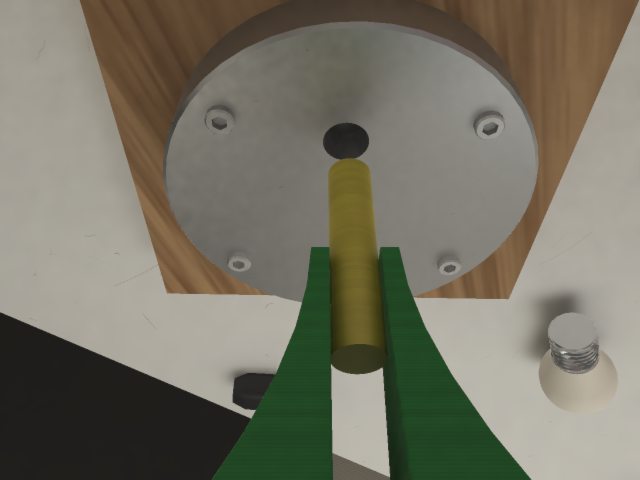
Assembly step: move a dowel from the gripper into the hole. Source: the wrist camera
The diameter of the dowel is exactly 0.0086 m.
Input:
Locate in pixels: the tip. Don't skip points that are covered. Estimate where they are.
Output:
(349, 175)
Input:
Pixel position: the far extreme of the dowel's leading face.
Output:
(349, 190)
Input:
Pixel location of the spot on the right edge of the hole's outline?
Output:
(369, 140)
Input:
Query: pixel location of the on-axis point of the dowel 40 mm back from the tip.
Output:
(358, 345)
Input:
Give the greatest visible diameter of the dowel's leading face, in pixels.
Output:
43 px
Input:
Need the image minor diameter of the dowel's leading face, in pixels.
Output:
32 px
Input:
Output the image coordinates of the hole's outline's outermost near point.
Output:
(345, 122)
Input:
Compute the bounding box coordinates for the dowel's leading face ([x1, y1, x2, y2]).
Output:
[328, 158, 370, 190]
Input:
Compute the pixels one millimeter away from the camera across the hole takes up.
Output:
3.7
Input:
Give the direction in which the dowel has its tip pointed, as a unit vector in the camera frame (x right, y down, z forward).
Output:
[0.00, -0.72, 0.69]
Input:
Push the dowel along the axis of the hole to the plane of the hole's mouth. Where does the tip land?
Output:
(347, 139)
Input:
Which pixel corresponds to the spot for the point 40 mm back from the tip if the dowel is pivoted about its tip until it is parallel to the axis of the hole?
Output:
(356, 346)
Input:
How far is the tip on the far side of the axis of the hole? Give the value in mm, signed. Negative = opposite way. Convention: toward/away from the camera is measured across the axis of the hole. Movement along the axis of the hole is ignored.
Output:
-0.5
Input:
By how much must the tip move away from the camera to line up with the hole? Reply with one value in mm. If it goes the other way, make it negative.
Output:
0.5
